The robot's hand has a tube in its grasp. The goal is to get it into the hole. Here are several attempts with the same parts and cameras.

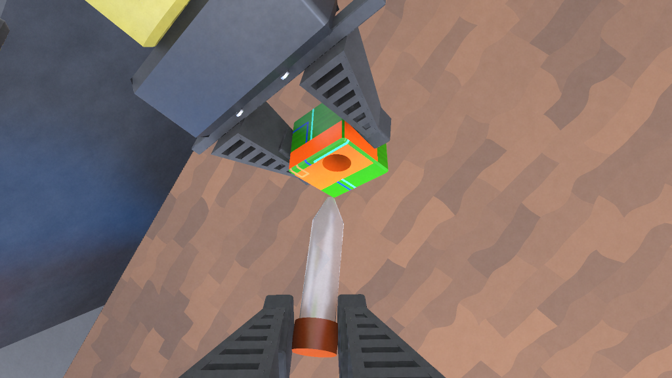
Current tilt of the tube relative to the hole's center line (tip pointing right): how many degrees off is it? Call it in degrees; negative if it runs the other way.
3.9
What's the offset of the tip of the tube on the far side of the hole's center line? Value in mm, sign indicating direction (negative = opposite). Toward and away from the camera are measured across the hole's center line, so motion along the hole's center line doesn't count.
-5.4
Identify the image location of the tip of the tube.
(330, 198)
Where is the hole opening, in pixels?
(336, 163)
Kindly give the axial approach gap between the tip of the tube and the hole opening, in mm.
24.8 mm

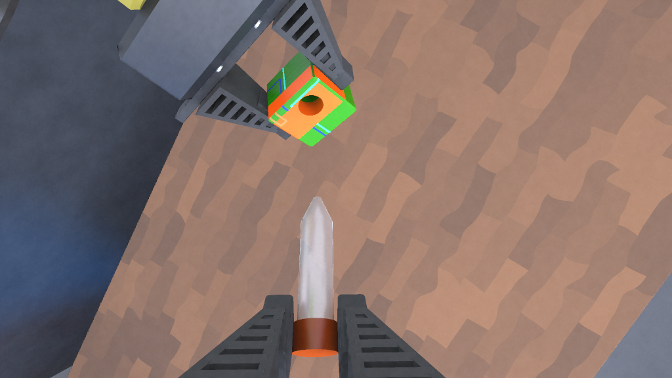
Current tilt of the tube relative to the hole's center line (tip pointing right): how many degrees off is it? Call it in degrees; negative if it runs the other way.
7.8
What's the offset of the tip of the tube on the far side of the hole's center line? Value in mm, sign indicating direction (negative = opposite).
-1.8
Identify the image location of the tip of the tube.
(317, 198)
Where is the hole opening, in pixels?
(310, 105)
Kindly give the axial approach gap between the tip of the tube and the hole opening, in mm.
68.3 mm

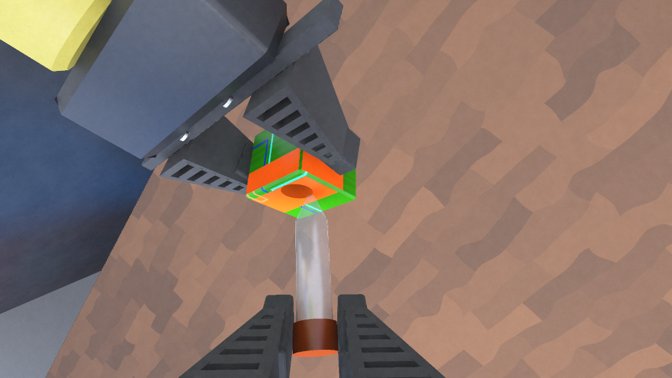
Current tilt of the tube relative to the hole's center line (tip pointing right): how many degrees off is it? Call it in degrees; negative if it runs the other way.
-4.9
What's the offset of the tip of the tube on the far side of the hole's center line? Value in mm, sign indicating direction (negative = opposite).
0.3
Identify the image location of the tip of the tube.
(310, 196)
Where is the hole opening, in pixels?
(297, 191)
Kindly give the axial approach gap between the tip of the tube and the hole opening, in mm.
2.0 mm

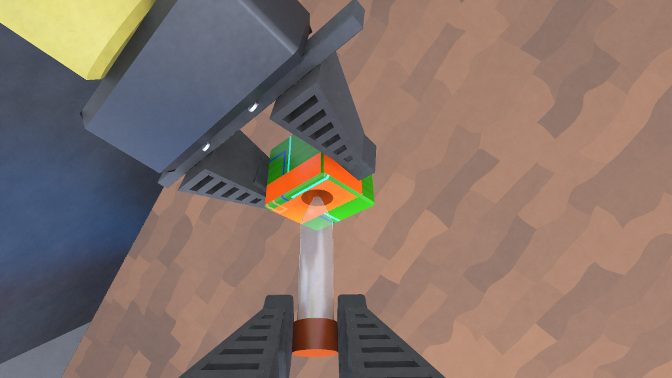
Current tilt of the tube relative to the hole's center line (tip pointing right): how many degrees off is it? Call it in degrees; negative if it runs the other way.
0.0
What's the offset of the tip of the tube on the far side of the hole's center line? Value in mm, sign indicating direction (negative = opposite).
0.0
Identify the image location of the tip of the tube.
(317, 198)
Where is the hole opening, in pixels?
(317, 198)
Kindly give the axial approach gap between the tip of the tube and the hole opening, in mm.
0.1 mm

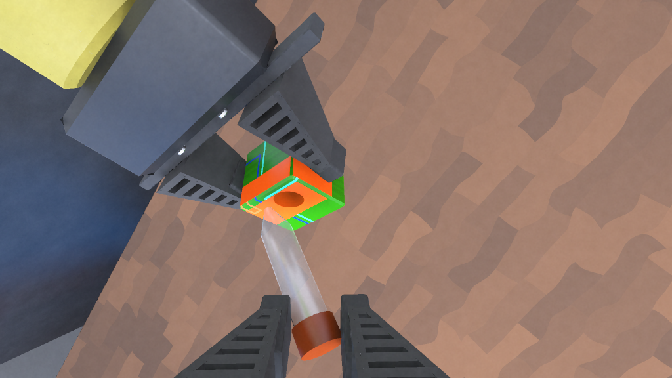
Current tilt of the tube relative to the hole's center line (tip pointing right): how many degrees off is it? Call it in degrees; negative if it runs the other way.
-22.0
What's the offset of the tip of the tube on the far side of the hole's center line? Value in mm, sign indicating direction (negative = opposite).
-3.3
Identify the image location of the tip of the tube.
(267, 209)
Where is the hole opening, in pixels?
(288, 199)
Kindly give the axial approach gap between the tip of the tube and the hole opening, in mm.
8.1 mm

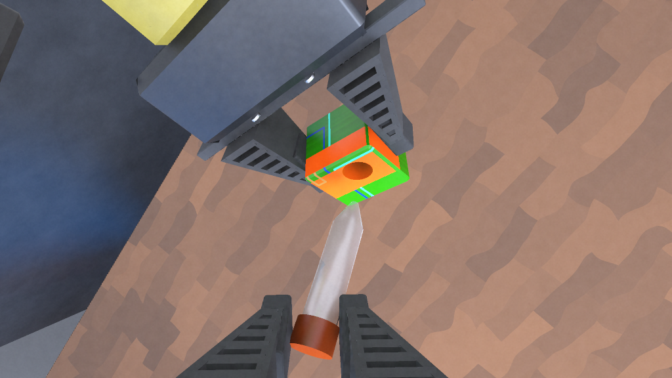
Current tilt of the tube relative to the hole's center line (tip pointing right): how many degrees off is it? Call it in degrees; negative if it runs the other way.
16.7
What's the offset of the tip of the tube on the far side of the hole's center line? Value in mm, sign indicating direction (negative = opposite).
0.9
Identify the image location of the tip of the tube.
(354, 203)
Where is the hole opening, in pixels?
(357, 171)
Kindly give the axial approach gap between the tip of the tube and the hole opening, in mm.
17.5 mm

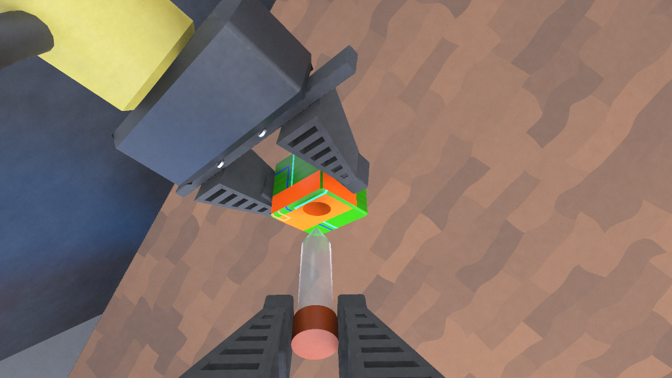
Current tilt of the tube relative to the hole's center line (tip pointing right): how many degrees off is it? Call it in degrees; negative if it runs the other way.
-0.4
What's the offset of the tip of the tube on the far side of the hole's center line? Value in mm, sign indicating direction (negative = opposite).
0.0
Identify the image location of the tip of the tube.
(316, 230)
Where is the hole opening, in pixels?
(316, 209)
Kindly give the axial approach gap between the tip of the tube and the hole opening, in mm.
12.5 mm

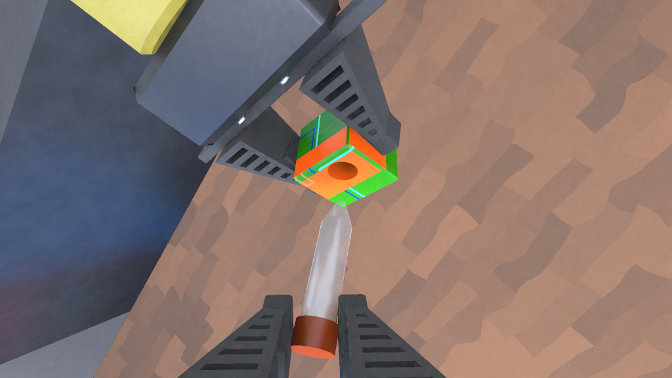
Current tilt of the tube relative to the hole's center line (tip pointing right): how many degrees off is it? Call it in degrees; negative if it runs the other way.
6.3
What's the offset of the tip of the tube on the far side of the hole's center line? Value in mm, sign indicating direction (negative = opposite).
2.3
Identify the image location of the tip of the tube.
(341, 202)
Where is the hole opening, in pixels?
(342, 171)
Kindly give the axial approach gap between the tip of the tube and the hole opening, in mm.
16.4 mm
